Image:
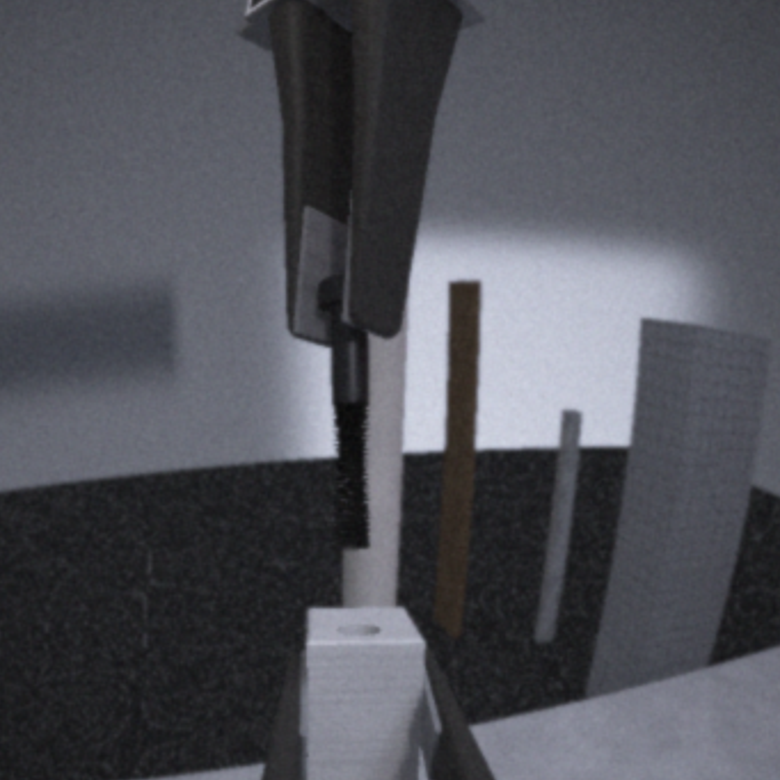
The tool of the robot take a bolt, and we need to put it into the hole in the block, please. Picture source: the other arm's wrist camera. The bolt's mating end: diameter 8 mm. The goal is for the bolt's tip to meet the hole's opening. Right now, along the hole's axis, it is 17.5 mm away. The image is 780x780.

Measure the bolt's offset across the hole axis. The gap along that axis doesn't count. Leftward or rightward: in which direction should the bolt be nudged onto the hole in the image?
Rightward
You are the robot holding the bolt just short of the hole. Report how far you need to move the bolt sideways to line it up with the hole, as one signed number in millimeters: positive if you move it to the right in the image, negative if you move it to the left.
+1.5 mm
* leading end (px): (351, 547)
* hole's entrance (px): (358, 629)
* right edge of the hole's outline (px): (380, 629)
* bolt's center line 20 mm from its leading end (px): (351, 449)
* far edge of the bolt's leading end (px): (351, 544)
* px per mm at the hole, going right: 4.8
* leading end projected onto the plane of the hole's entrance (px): (351, 630)
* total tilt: 0 degrees
